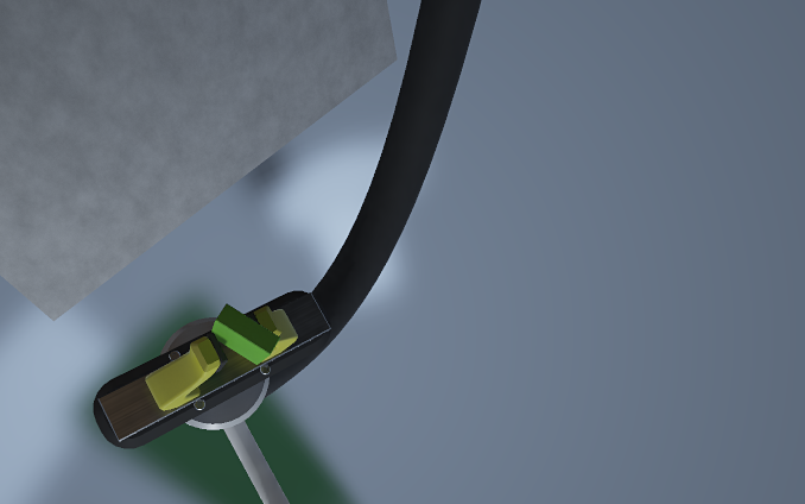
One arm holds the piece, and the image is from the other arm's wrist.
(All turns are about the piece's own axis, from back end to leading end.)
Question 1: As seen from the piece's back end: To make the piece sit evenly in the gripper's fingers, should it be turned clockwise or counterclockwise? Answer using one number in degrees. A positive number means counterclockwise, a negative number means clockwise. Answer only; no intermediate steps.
30
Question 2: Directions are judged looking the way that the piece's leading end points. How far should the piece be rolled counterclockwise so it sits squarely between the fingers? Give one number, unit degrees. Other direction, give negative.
30
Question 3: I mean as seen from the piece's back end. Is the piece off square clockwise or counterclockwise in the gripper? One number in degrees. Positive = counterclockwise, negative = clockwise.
-30
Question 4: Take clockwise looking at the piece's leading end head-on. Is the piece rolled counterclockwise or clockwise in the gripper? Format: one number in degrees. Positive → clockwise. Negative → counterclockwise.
-30
